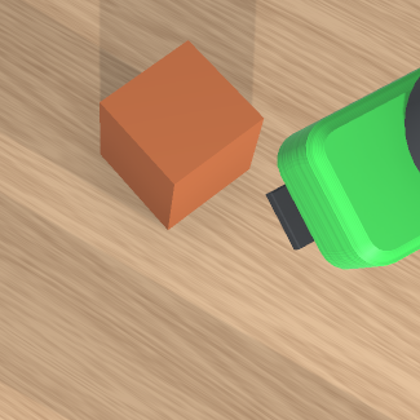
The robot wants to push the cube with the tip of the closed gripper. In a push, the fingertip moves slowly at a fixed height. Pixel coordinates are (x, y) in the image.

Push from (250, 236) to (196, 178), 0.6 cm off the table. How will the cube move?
It slides along with almost no turn.
